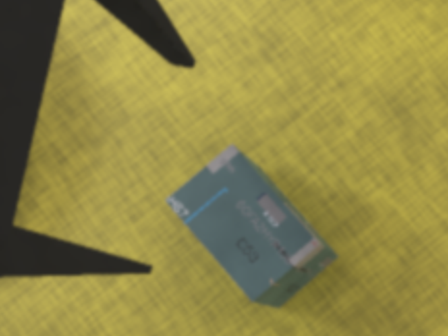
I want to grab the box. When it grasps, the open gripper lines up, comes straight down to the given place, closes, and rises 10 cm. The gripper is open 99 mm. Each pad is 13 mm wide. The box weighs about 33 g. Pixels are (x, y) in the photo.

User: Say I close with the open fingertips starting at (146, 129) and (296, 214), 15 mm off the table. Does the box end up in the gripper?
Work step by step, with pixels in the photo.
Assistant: Way in: a finger hits the box at (276, 212).
Answer: No.
